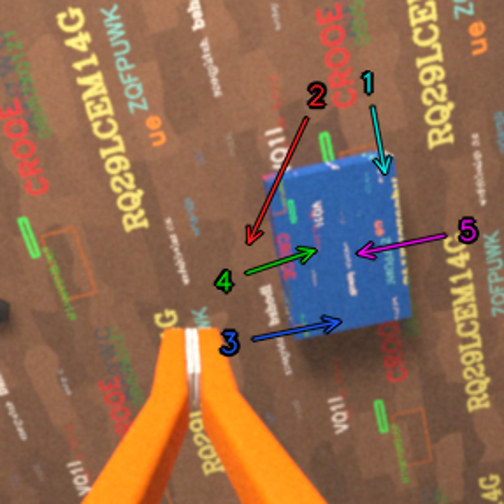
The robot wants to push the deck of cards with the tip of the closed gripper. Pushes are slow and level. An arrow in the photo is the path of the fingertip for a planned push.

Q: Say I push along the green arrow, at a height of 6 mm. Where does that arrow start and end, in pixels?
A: From [246, 273] to [313, 250]

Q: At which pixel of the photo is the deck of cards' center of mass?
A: [337, 246]

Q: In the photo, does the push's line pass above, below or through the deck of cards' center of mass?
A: Through it

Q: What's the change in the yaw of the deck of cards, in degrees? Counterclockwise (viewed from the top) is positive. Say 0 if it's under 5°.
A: 0
